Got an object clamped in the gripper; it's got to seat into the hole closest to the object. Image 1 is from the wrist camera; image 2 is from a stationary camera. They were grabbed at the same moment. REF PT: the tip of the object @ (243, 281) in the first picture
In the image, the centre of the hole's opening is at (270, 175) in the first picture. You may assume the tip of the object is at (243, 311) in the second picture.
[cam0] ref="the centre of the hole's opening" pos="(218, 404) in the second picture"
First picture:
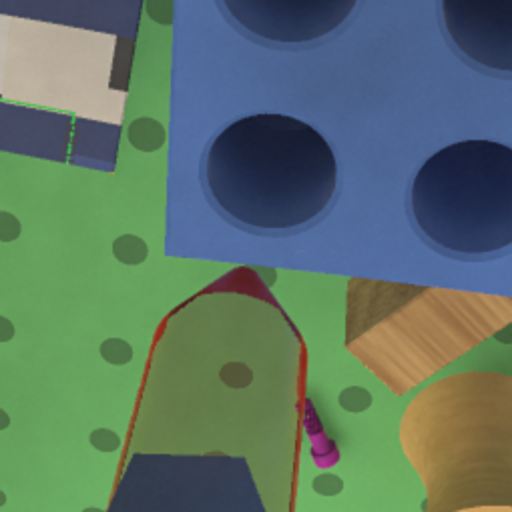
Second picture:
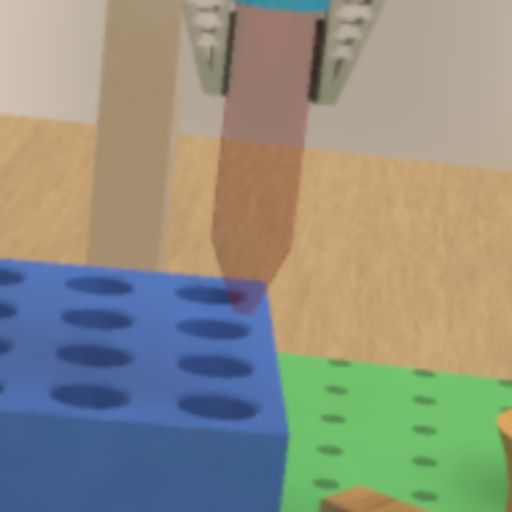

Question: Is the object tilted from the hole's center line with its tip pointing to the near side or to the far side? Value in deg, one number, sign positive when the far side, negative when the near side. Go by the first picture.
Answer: 0
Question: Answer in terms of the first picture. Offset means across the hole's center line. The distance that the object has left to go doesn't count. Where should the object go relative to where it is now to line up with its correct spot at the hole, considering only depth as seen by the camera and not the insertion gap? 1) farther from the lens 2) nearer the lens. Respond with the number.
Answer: 2
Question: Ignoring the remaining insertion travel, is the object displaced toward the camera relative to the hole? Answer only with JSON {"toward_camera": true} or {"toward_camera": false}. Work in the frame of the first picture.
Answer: {"toward_camera": false}
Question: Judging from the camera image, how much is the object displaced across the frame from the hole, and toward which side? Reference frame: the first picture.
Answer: 1.5 mm toward the left
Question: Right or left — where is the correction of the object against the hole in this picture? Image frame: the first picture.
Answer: Right
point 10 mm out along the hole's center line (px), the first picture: (266, 203)
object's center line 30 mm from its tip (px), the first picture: (220, 408)
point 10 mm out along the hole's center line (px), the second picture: (221, 369)
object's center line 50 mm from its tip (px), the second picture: (264, 126)
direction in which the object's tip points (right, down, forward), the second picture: [-0.09, 0.92, 0.39]
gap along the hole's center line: 27.4 mm
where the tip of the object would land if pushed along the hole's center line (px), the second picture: (232, 407)
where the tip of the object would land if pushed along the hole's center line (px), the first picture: (258, 194)
